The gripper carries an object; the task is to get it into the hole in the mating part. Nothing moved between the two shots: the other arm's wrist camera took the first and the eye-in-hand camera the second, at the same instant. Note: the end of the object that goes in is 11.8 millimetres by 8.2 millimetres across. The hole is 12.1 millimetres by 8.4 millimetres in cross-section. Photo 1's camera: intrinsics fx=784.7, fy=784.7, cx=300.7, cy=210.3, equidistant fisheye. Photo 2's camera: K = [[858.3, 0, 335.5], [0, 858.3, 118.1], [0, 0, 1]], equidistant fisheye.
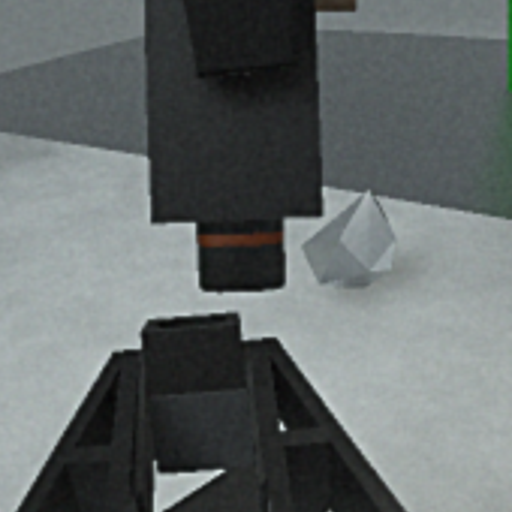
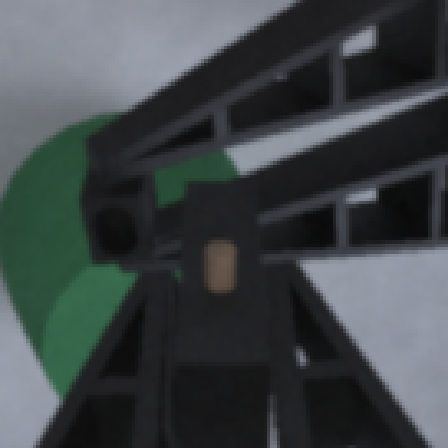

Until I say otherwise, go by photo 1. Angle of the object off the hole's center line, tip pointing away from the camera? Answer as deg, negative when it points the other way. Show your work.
If it were straight, the object would be seen about 82° from end-on
It's seen about 82° from end-on
Its tail end leans 82 - 82 = 0°
Answer: 0
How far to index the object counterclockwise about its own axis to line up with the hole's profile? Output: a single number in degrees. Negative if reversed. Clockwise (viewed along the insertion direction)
+5
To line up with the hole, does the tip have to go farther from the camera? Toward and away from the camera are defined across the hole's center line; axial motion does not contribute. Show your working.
Photo 1: tip at [242, 288], hole at [191, 321]
Photo 2: tip at [222, 209], hole at [115, 231]
Let g be the gap along the axis, d the offset away from photo 1's camera, and s the offset to the right in photo 1
s ≈ 7.9 mm
In photo 1 it looks 3.8 mm out along the axis: 0.98 g + 0.18 d - 0.01 s = 3.8
In photo 2 it looks 18.5 mm across the axis (right is positive): -0.95 d - 0.32 s = 18.5
Solving: g = 8.0 mm, d = -22.1 mm
Answer: Yes
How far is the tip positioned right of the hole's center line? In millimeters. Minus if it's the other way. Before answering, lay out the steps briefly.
Tip at [242, 288], hole at [191, 321]
Gap along the axis ≈ 8.0 mm
Pushed straight in, it lands at [248, 345]
Its miss has a component of 53.1 px right
Scale that way ≈ 6.68 px/mm
Offset = 53.1 / 6.68 = 7.9 mm
Answer: +7.9
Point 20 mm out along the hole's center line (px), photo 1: [180, 199]
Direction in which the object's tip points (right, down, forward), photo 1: [0.04, 1.00, 0.04]
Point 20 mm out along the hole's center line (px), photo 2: [105, 294]
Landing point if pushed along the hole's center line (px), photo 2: [221, 186]
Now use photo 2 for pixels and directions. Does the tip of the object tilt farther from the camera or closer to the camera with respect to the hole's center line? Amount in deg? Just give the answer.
Farther, 2°
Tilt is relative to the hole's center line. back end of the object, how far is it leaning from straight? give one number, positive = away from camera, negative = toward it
-2°
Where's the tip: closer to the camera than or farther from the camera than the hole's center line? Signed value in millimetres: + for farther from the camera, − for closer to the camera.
-12.7
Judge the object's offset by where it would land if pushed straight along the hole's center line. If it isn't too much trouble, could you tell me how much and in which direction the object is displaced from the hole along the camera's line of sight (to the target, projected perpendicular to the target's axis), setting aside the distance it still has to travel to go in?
12.7 mm toward the camera
